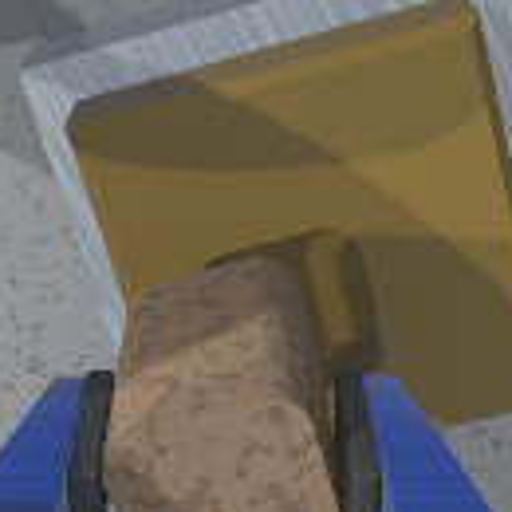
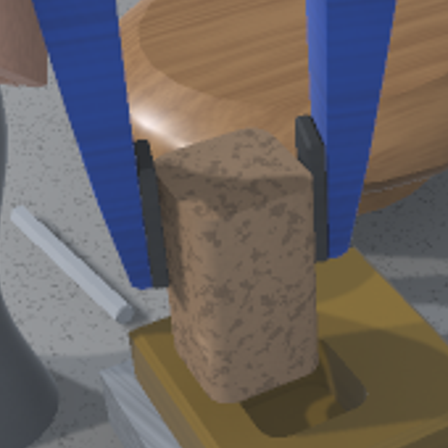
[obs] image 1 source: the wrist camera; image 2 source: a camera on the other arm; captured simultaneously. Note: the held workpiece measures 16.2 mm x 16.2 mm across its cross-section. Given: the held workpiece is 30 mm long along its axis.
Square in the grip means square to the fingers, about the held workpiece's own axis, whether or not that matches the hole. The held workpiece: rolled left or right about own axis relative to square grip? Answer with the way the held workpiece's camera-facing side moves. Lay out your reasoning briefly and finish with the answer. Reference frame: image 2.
Across its leading end, its midline runs from [191, 373] to [298, 332]
Square in the fingers, that would run from [187, 362] to [304, 342]
So it's rolled about 16° right
Answer: Right
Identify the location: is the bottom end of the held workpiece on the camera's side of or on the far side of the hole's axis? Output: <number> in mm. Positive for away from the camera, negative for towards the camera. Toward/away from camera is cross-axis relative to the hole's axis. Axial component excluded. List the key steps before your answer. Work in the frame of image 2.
Image 2: leading end at [245, 352], hole at [294, 385]
Image 1: leading end at [225, 348], hole at [291, 318]
Let g be the gap along the axis, d the offset away from image 2's camera, and s the offset to the right in image 2
s ≈ -6.4 mm
In image 2 it looks 4.9 mm out along the axis: 0.72 g + 0.7 d + 0.02 s = 4.9
In image 1 it looks 2.3 mm out along the axis: 0.39 g - 0.89 d + 0.22 s = 2.3
Solving: g = 7.7 mm, d = -0.8 mm
Answer: -0.8
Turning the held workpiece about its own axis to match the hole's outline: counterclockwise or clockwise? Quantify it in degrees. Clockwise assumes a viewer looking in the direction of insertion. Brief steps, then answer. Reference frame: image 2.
Across its leading end, its midline runs from [191, 373] to [298, 332]
Matched to the hole, that would run from [191, 373] to [298, 332]
So it's rolled about 0°
Answer: 0°
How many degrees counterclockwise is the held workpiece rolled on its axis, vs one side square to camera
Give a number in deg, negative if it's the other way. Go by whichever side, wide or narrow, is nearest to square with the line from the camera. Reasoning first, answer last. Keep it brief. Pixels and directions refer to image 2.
Across its leading end, its midline runs from [191, 373] to [298, 332]
Square to the camera, that would run from [186, 357] to [305, 347]
So it's rolled about 23° counterclockwise
Answer: 23
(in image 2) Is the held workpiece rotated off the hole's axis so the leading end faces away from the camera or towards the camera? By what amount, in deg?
0°
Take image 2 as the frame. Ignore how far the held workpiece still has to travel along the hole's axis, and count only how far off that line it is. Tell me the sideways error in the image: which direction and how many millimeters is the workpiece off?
Left, 6.4 mm
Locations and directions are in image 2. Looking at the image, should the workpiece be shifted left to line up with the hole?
No
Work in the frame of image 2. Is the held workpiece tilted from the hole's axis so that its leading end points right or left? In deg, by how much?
Left, 1°
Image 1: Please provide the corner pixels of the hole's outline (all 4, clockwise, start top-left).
[186, 263], [352, 219], [393, 371], [233, 411]
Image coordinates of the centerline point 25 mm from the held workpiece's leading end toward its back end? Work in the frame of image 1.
[225, 479]
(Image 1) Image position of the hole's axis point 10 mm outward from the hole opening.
[295, 360]
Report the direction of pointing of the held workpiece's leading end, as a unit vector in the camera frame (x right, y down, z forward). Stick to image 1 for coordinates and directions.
[0.00, -0.38, 0.92]
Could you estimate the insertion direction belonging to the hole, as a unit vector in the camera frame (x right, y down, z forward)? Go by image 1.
[0.01, -0.39, 0.92]
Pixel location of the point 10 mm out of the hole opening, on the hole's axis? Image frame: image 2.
[291, 332]
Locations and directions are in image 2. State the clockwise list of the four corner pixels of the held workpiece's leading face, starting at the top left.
[167, 338], [271, 299], [327, 366], [218, 410]
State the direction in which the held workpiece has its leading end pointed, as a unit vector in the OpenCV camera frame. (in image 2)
[0.03, 0.77, 0.64]
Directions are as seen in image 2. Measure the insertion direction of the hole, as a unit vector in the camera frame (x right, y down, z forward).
[0.04, 0.77, 0.64]
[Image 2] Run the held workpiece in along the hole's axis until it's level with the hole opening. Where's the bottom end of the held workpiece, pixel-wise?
[249, 393]
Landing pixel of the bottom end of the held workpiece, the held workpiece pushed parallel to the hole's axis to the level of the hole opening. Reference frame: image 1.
[226, 316]
